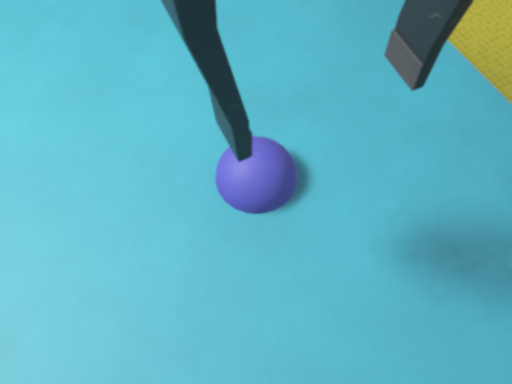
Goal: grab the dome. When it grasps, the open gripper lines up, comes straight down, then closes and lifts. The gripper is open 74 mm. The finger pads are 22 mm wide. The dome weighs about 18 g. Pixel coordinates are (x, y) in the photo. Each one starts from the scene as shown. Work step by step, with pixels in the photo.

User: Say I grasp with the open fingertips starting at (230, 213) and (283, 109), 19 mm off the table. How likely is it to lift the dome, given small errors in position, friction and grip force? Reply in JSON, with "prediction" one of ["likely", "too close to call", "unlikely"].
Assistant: Way in: clear.
The fingers overlap it by 5 mm from their tips.
They meet a corner or a slope.
That's too steep for friction to hold.
Answer: {"prediction": "unlikely"}

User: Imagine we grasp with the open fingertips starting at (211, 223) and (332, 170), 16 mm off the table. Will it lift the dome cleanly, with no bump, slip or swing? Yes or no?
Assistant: Way in: clear.
The fingers overlap it by 4 mm from their tips.
They meet a corner or a slope.
That's too steep for friction to hold.
Answer: No
